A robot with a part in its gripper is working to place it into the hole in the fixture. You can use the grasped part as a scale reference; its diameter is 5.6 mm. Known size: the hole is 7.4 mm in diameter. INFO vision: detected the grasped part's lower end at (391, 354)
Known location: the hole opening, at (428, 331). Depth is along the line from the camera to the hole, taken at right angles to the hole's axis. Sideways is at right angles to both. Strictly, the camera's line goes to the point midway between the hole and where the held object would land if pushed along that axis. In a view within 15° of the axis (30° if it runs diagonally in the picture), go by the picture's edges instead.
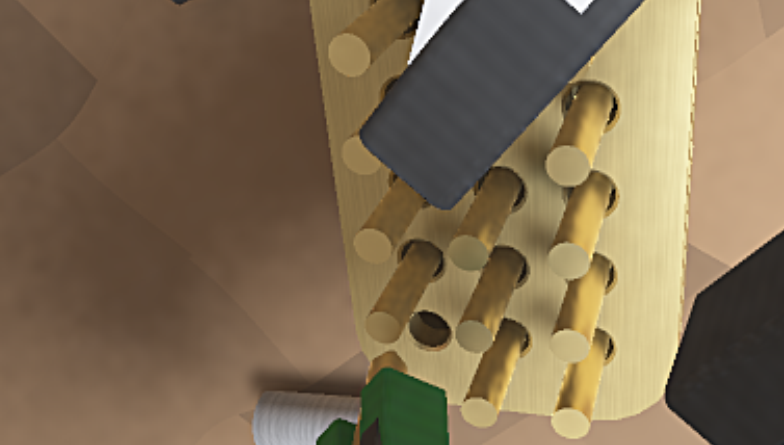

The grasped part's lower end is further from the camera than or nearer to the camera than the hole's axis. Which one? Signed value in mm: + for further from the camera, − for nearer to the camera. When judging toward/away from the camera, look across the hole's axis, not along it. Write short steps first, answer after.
Tip at (391, 354), hole at (428, 331)
Gap along the axis ≈ 20.2 mm
Pushed straight in, it lands at (429, 283)
Its miss has a component of 42.8 px nearer to the camera
Scale that way ≈ 4.74 px/mm
Offset = 42.8 / 4.74 = 9.0 mm
Final answer: -9.0
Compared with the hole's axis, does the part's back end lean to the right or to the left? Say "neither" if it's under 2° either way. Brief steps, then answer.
Tip at (391, 354)
10 mm back along its center line: (382, 401)
If it were straight, that would be at (369, 395)
The difference has a component of 14.2 px to the right
At about 7.13 px/mm, that's 14.2 / 7.13 = 2.0 mm
Its back end leans asin(2.0 / 10) = 12° that way, so its tip points to the left
Final answer: Right
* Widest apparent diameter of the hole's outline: 43 px
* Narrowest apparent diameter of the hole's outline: 34 px
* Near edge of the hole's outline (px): (436, 316)
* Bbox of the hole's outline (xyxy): [407, 313, 449, 348]
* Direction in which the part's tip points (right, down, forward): [0.08, -0.58, 0.81]
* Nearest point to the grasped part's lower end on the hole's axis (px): (391, 404)
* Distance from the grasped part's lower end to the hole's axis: 9.7 mm
